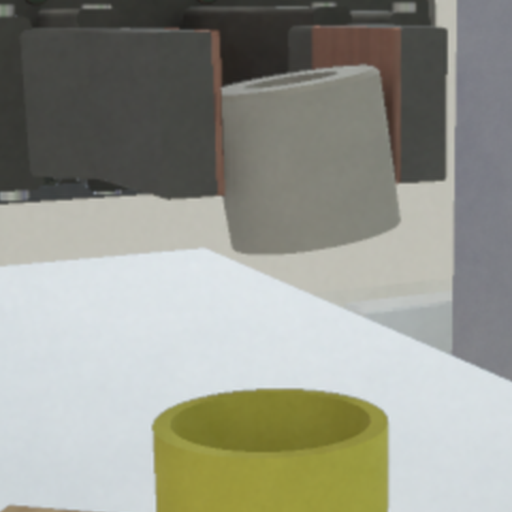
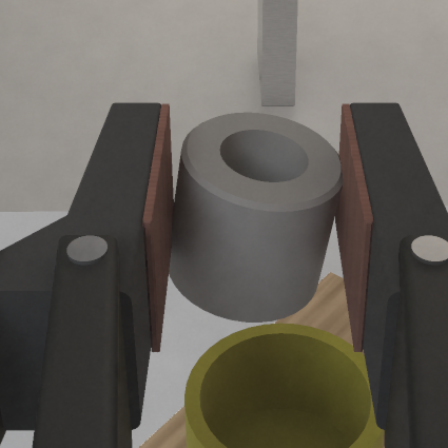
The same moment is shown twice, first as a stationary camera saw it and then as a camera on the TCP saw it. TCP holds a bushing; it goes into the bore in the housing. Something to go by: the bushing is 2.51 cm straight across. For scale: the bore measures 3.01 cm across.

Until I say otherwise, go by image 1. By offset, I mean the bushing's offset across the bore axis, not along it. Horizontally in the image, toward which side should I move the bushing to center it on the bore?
The left.
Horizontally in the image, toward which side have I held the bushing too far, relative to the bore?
The right.
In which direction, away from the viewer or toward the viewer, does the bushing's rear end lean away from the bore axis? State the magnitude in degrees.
1° toward
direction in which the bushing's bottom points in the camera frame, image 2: [-0.15, 0.86, 0.48]
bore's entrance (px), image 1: (270, 420)
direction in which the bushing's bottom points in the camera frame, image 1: [0.15, 0.94, 0.31]
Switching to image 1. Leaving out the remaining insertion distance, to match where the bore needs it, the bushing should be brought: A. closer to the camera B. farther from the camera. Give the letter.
A
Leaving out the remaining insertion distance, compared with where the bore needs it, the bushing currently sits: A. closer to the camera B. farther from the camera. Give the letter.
B
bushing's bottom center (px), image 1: (316, 233)
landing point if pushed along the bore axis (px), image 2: (243, 389)
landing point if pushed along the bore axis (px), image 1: (318, 415)
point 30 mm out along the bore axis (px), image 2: (288, 260)
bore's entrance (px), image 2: (285, 394)
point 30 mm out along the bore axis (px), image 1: (266, 221)
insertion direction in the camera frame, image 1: [0.00, 0.96, 0.28]
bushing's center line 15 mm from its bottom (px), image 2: (257, 192)
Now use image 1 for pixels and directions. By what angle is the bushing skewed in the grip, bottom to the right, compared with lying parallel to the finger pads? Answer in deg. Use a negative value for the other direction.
8
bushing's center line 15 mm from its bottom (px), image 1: (299, 130)
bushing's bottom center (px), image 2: (243, 265)
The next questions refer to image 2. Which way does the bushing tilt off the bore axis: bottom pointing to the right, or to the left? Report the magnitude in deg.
8° left
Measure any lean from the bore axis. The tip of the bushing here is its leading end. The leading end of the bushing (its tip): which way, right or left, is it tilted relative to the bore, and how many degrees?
Left, 8°
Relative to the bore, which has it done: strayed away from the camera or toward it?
away
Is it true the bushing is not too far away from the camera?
No
